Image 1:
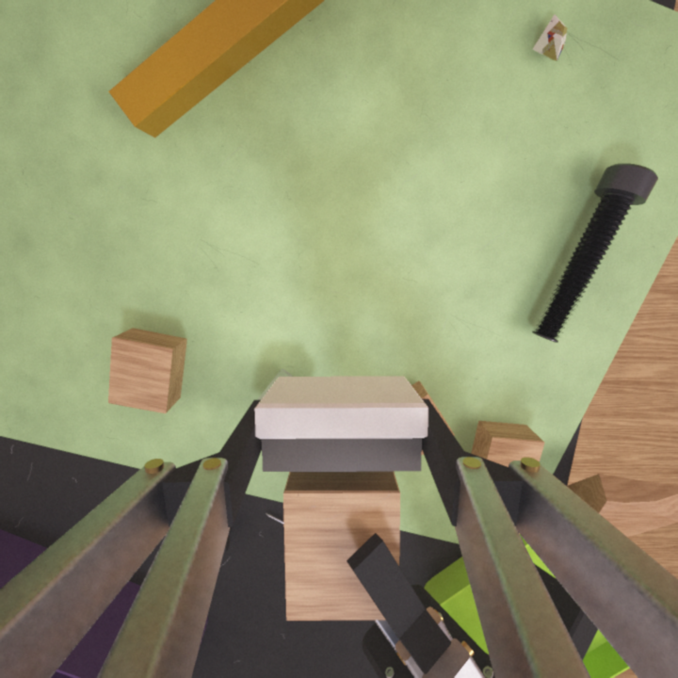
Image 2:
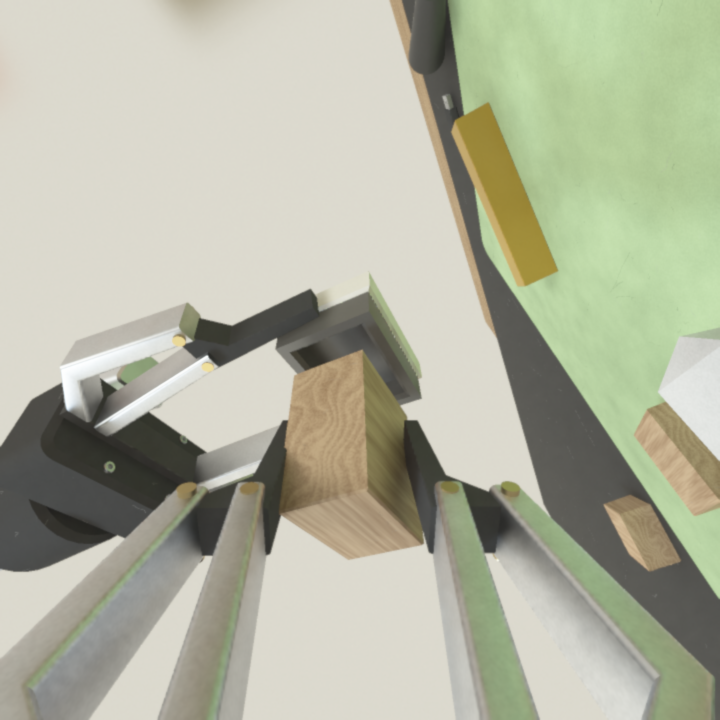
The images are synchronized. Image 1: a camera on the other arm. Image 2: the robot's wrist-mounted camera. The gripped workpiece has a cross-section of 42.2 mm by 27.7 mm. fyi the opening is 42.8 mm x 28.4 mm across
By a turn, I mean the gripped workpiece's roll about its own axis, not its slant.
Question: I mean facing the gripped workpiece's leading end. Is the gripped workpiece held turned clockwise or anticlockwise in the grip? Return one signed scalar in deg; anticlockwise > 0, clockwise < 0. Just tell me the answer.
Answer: -27

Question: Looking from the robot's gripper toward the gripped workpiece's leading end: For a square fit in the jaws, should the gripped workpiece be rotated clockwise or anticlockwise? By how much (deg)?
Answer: 27° clockwise
